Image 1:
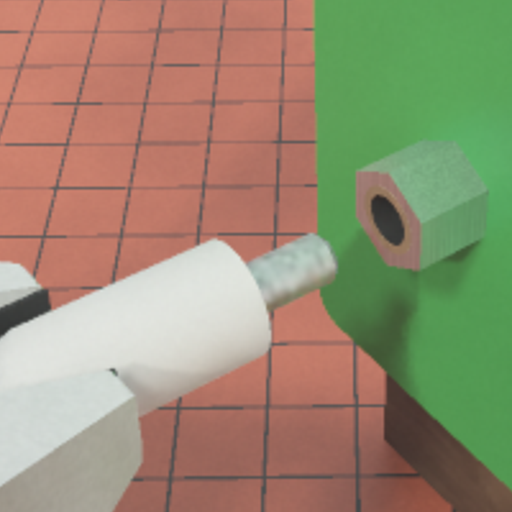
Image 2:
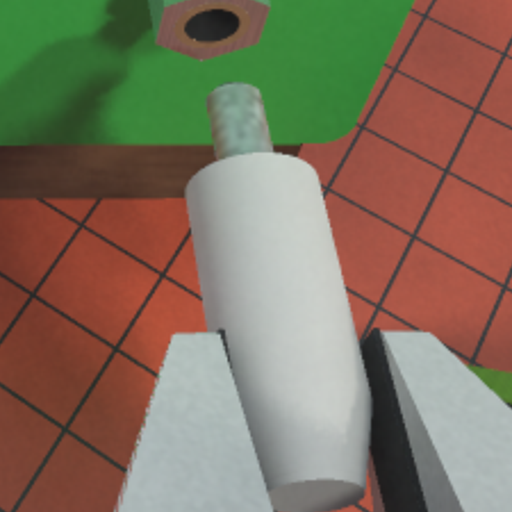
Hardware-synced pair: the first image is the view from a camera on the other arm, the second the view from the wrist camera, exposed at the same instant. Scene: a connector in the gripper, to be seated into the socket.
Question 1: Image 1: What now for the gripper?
It's lined up and straight, so slide it straight in.
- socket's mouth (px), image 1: (387, 220)
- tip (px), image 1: (326, 255)
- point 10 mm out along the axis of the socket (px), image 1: (310, 258)
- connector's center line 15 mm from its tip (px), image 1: (201, 314)
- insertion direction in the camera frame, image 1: [0.80, -0.36, 0.48]
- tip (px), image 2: (232, 92)
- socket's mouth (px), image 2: (212, 25)
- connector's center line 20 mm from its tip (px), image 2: (268, 275)
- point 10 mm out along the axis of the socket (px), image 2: (228, 105)
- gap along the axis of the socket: 8.5 mm
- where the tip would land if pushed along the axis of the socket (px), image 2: (218, 25)
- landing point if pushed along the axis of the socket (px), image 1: (391, 223)
